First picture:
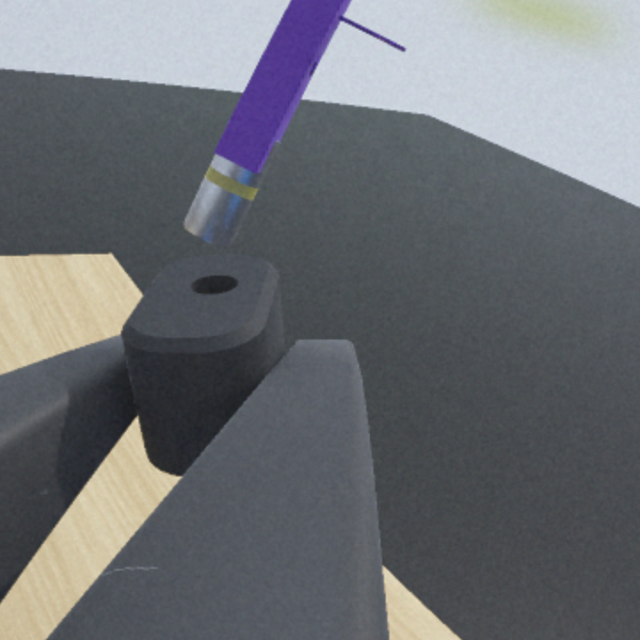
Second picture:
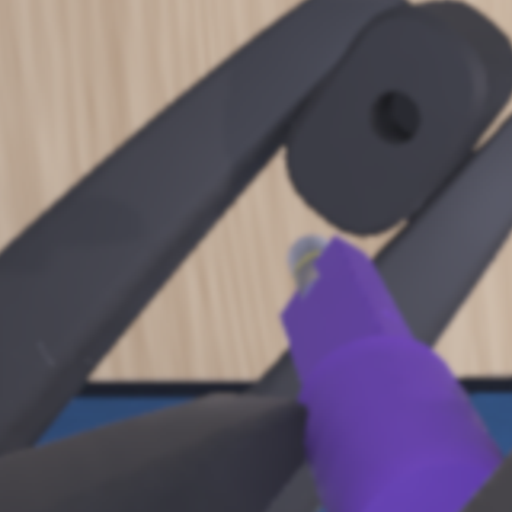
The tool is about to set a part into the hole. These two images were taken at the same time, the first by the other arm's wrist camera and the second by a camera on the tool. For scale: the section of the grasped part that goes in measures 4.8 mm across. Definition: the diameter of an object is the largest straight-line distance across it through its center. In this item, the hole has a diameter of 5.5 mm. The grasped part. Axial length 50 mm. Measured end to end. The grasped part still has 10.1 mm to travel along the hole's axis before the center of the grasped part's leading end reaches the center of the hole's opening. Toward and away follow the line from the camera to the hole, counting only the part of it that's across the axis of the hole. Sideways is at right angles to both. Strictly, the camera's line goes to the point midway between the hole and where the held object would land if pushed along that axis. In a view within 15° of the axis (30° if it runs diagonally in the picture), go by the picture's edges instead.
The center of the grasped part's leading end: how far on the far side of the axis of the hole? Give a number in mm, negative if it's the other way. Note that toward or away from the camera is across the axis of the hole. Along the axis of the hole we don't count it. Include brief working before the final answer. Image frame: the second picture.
The second picture: tip at (311, 257), hole at (394, 118)
The first picture: tip at (206, 236), hole at (214, 284)
Let g be the gap along the axis, d the offset away from the second picture's camera, and s the offset downward in the second picture
s ≈ 7.6 mm
In the second picture it looks 13.0 mm out along the axis: 0.34 g + 0.94 d - 0.08 s = 13.0
In the first picture it looks 4.4 mm out along the axis: 0.92 g - 0.31 d - 0.22 s = 4.4
Solving: g = 10.2 mm, d = 10.8 mm
Final answer: +10.8

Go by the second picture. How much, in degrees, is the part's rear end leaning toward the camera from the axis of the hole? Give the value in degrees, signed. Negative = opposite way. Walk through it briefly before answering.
Tip at (311, 257)
30 mm back along its center line: (373, 399)
If it were straight, that would be at (168, 355)
The difference has a component of 124.4 px toward the camera
At about 11.34 px/mm, that's 124.4 / 11.34 = 11.0 mm
Its rear end leans asin(11.0 / 30) = 22° that way, so its tip points away from the camera
Final answer: +22

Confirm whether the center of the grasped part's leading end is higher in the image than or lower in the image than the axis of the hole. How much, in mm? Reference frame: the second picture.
Lower, 7.6 mm

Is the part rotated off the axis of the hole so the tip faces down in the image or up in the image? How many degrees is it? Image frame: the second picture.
Up, 21°
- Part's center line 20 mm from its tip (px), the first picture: (305, 33)
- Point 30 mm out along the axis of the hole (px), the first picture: (193, 7)
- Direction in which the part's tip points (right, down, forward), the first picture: [-0.45, 0.90, 0.00]
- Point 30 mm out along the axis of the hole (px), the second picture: (277, 173)
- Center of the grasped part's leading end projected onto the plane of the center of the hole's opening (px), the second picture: (346, 233)
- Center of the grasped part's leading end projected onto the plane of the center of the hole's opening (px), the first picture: (218, 337)
